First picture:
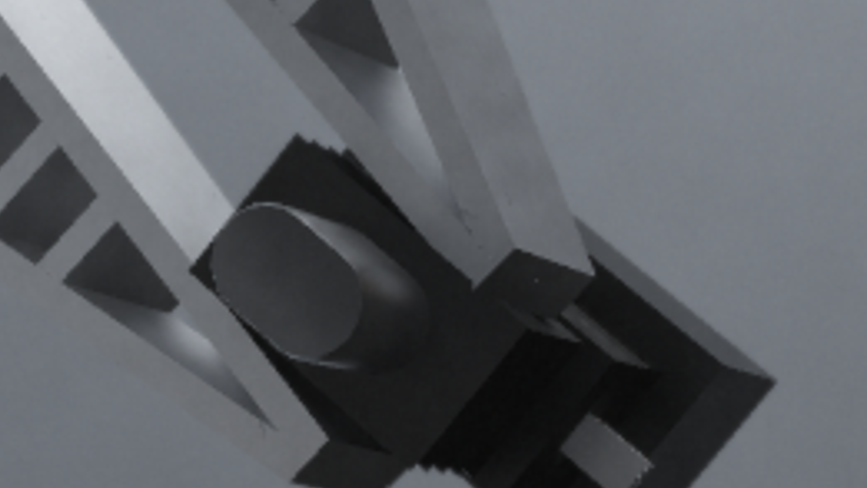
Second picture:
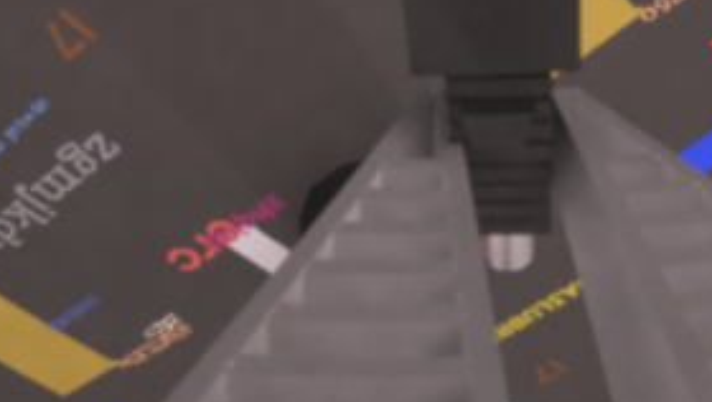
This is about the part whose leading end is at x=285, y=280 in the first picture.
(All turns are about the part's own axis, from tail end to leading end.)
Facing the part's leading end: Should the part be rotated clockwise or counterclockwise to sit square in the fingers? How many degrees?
7° clockwise

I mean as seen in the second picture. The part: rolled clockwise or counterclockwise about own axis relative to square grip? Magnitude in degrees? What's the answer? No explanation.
7° clockwise

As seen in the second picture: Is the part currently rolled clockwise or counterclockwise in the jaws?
clockwise
